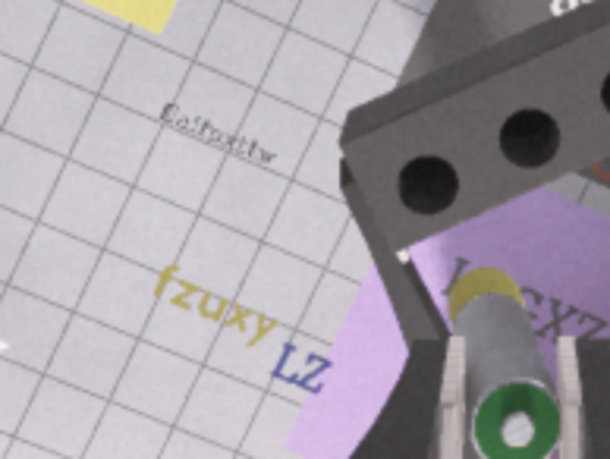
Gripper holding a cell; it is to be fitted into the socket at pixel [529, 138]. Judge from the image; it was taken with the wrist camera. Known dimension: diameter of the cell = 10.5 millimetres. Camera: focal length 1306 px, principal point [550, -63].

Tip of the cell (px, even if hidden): [484, 302]
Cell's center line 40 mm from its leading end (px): [513, 412]
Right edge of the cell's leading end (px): [519, 296]
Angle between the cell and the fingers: 6°
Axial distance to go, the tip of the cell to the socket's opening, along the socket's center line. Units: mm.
Hard to tell when looking along the axis: probably 53 to 79 mm. A look from the side would help.
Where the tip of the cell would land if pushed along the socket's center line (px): [476, 173]
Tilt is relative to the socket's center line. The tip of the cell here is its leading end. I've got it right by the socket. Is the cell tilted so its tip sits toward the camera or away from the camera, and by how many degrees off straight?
Tip away from the camera, 3°
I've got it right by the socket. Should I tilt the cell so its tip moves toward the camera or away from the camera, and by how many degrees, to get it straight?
Tip toward the camera, 3°
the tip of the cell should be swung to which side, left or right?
right
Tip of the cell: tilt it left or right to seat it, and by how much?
Right by 4°
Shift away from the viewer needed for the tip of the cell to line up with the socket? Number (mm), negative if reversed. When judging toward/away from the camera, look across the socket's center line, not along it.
-5.2
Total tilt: 5°
